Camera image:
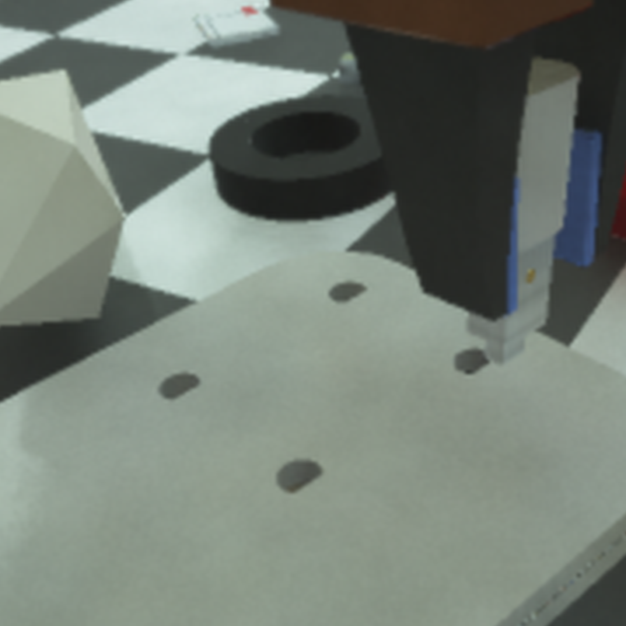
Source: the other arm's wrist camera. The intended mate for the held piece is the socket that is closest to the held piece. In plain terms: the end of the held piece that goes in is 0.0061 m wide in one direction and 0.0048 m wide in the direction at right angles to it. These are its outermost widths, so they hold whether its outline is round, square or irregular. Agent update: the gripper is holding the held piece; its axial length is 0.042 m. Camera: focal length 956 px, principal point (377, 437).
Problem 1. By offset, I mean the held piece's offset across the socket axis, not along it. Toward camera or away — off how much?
5.3 mm toward the camera.
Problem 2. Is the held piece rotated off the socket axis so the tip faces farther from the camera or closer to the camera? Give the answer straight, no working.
closer
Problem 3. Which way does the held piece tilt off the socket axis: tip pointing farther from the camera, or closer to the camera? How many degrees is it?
2.6° closer
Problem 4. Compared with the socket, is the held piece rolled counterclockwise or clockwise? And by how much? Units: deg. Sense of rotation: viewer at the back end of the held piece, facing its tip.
Can't tell exactly from this view: somewhere between 25.0° clockwise and 11.0° counterclockwise. I'd look again from closer, or from another side.
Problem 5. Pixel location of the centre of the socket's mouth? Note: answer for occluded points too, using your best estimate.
(474, 361)
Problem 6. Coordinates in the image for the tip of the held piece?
(504, 354)
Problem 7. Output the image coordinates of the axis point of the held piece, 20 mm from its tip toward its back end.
(513, 235)
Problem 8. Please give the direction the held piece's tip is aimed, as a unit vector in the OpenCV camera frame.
[0.02, 0.78, 0.63]
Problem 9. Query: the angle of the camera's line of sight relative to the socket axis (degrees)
53.0
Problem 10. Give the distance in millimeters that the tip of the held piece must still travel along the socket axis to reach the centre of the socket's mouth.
5.2 mm
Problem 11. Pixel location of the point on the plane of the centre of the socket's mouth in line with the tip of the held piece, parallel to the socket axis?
(504, 381)
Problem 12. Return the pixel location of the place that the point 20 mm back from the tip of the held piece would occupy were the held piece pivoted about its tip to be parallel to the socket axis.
(507, 238)
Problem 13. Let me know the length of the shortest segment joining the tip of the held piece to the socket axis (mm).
7.1
